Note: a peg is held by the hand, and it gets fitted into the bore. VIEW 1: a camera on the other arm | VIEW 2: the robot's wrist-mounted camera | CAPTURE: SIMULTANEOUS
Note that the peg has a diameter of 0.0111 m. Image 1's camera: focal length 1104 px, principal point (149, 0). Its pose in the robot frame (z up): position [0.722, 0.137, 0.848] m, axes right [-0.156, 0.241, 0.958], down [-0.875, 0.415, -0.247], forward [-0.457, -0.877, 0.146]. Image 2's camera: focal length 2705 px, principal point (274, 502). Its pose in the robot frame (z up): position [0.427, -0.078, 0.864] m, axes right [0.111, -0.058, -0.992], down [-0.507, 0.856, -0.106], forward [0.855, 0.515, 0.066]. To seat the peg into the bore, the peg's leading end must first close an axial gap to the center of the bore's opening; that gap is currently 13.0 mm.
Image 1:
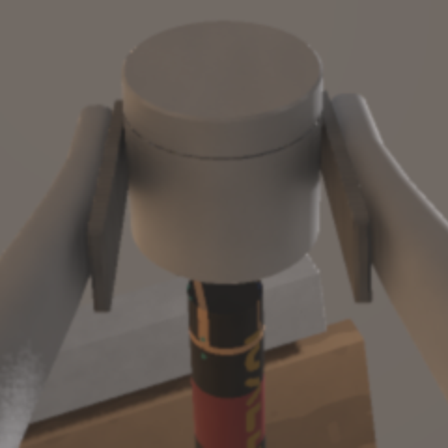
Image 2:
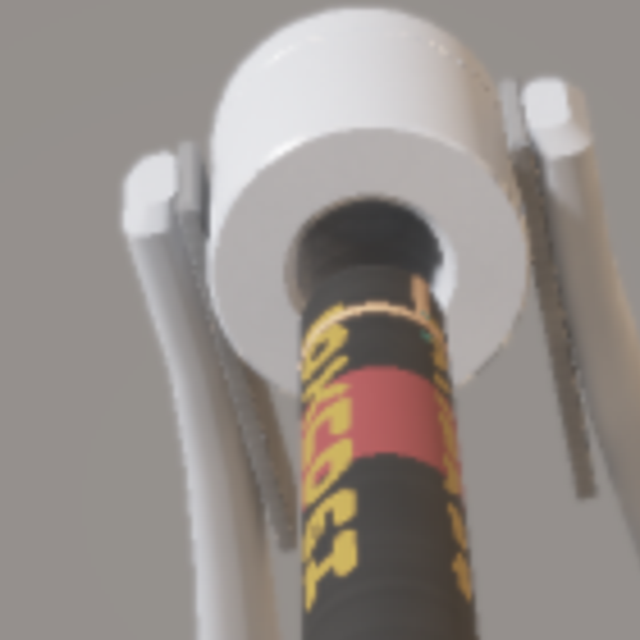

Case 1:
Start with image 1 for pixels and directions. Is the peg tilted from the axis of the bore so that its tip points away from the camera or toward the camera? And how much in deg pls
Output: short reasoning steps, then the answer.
Tip at (224, 288)
20 mm back along its center line: (228, 392)
If it were straight, that would be at (227, 390)
The difference has a component of 1.8 px toward the camera
At about 4.93 px/mm, that's 1.8 / 4.93 = 0.4 mm
Its back end leans asin(0.4 / 20) = 1° that way, so its tip points away from the camera
Answer: Away, 1°
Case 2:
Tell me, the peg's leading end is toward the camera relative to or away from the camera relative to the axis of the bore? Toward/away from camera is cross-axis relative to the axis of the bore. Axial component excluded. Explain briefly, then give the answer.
Image 1: tip at (224, 288), bore at (224, 223)
Image 2: tip at (372, 329), bore at (369, 272)
Let g be the gap along the axis, d the offset away from image 1's camera, and s the offset to the right in image 1
s ≈ -0.1 mm
In image 1 it looks 9.4 mm out along the axis: 0.79 g - 0.61 d = 9.4
In image 2 it looks 4.3 mm out along the axis: 0.44 g - 0.89 d + 0.13 s = 4.3
Solving: g = 13.2 mm, d = 1.7 mm
Answer: Away
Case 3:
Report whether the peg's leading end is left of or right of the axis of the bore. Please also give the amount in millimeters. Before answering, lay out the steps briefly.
Tip at (224, 288), bore at (224, 223)
Gap along the axis ≈ 13.0 mm
Pushed straight in, it lands at (223, 215)
Its miss has a component of 1.0 px left
Scale that way ≈ 7.16 px/mm
Offset = 1.0 / 7.16 = 0.1 mm
Answer: Left, 0.1 mm
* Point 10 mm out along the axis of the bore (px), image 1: (225, 279)
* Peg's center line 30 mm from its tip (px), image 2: (385, 544)
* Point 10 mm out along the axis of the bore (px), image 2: (374, 330)
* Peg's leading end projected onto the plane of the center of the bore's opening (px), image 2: (367, 254)
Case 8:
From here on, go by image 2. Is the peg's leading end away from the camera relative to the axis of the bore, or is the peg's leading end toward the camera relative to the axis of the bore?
Toward
